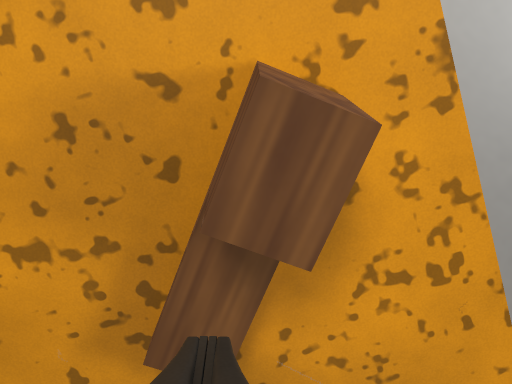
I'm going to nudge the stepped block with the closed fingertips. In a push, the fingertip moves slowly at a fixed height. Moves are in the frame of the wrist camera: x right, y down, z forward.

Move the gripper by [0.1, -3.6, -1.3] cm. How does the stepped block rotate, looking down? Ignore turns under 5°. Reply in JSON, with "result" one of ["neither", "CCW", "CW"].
{"result": "CW"}

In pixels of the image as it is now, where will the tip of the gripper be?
[209, 210]
